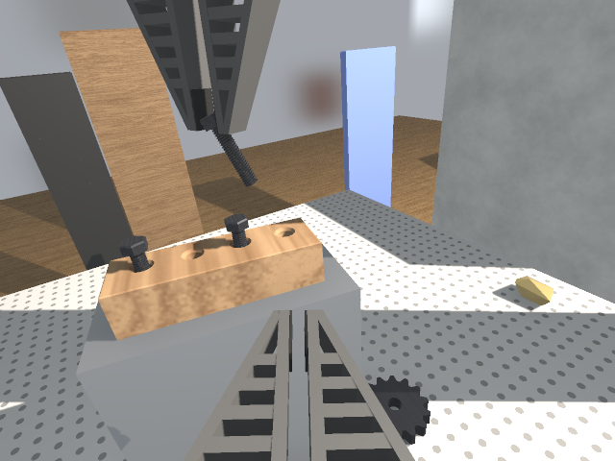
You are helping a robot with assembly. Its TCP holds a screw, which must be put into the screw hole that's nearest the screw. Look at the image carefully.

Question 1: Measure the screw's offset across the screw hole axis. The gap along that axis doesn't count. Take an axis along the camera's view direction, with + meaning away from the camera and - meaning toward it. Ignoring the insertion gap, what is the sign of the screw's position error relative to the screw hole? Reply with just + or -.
-
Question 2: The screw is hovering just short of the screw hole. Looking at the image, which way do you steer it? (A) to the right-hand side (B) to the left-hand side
A
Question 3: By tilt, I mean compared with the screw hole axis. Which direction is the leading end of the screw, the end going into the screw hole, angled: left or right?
right
